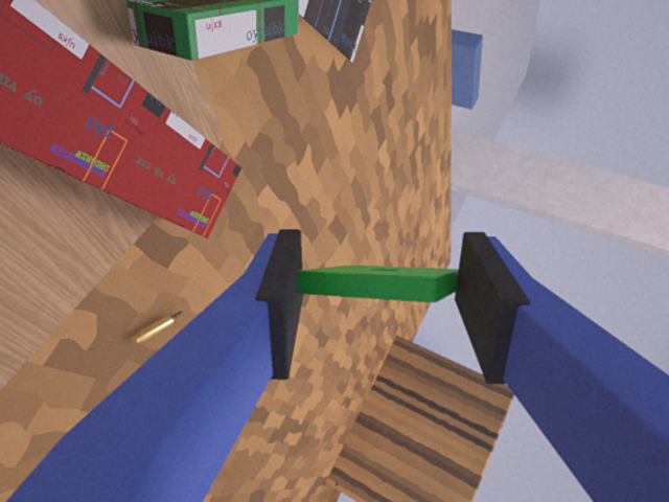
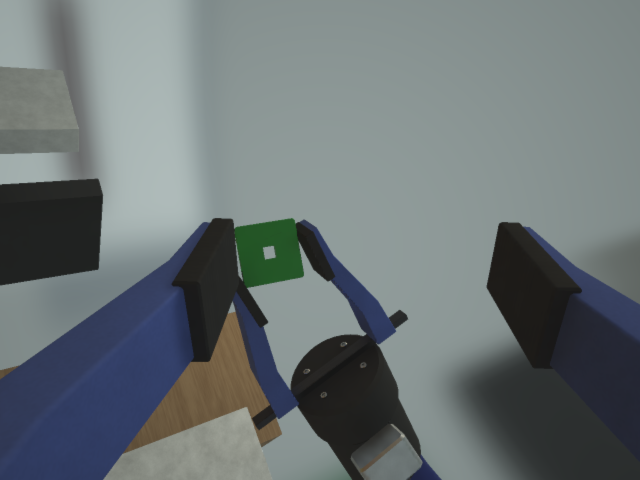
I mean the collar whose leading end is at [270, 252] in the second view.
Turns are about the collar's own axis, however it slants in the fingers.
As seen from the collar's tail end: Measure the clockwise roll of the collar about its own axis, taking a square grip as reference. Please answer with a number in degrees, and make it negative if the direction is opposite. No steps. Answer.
-23
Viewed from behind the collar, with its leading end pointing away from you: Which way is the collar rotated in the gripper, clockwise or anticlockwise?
Anticlockwise
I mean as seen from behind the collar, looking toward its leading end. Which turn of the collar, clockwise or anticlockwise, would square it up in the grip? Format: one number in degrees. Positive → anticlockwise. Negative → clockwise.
-23
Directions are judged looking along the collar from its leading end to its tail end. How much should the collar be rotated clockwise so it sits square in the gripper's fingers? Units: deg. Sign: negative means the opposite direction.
-23
